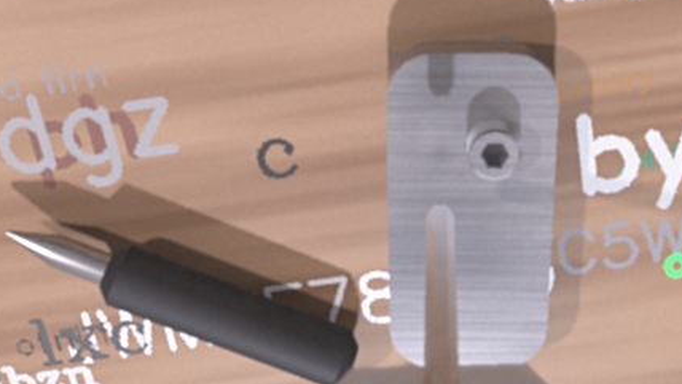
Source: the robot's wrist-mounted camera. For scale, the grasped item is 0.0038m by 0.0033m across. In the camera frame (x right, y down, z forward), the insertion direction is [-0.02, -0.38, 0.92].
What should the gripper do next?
Tilt the grasped item's back end 6° towards the camera, pivoting on its tip. Shift the grasped item 8 mm right and 5 mm towards the camera. Then guide it straight in.
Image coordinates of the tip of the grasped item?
(440, 215)
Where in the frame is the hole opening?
(494, 155)
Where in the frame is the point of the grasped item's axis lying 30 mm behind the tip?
(441, 346)
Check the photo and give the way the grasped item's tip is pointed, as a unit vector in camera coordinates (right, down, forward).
[-0.01, -0.47, 0.88]
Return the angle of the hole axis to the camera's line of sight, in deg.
20°
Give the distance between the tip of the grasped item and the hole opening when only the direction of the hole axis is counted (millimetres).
8 mm
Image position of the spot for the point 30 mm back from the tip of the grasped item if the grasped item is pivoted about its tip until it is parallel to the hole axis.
(442, 323)
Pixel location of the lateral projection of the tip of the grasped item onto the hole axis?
(497, 175)
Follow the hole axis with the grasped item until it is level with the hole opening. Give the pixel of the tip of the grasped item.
(439, 193)
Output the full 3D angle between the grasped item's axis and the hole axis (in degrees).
6°
